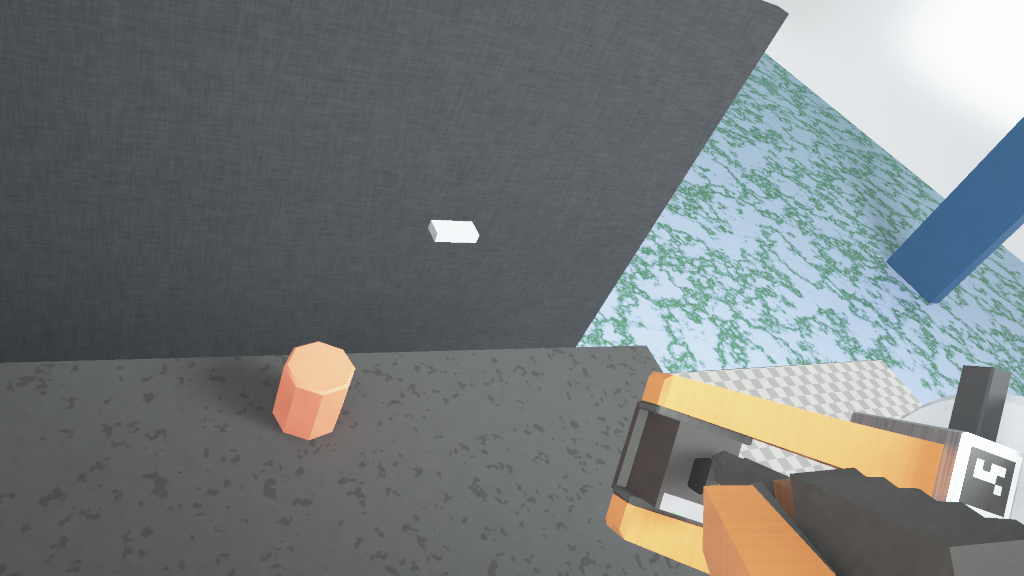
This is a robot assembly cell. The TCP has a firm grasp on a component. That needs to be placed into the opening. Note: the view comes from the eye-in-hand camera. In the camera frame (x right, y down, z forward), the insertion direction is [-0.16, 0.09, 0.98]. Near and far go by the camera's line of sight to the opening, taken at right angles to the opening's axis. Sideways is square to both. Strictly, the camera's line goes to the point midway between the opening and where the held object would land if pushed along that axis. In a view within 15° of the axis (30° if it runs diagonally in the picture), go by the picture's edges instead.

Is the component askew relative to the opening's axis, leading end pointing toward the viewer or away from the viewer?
Away
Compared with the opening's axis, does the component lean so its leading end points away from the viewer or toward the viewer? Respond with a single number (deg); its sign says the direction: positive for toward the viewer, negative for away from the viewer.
-10
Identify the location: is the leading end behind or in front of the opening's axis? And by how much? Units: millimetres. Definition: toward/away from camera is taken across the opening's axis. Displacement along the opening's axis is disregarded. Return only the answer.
Behind, 3.2 mm
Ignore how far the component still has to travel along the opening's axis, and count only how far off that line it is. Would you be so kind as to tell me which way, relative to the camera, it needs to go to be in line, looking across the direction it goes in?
Toward the camera
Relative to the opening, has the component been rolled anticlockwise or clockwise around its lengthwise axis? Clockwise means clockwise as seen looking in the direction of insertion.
Anticlockwise
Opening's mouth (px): (699, 474)
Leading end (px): (720, 468)
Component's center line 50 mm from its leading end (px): (839, 533)
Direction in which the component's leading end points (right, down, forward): [0.02, 0.12, 0.99]
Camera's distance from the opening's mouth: 14.0 cm
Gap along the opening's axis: 0.8 mm
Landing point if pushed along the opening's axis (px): (718, 467)
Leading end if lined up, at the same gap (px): (701, 475)
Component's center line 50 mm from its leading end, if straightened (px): (910, 547)
